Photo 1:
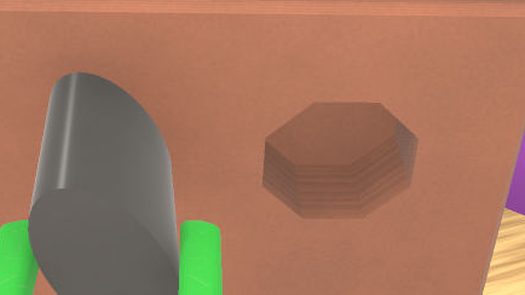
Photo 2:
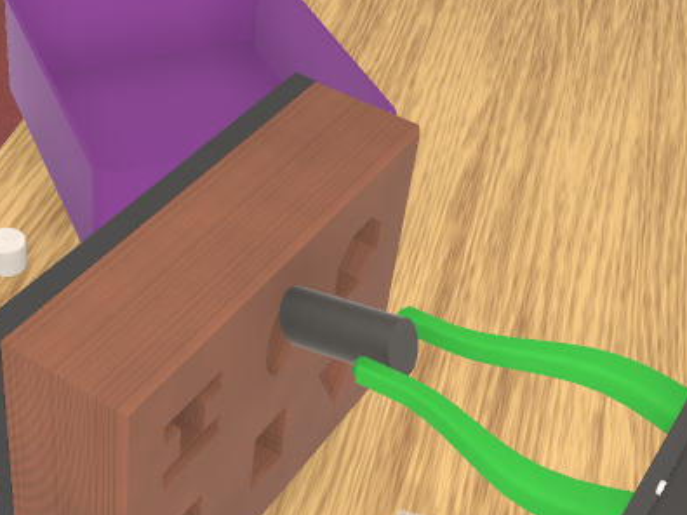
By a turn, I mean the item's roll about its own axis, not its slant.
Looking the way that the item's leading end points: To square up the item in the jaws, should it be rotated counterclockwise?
No
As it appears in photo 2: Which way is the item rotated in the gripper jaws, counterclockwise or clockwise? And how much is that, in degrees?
Counterclockwise, 32.3 degrees
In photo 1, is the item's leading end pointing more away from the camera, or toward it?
Away
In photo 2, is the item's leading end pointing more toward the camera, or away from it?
Away
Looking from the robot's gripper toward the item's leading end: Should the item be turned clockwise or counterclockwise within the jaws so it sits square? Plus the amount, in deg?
Clockwise, 32.3 degrees
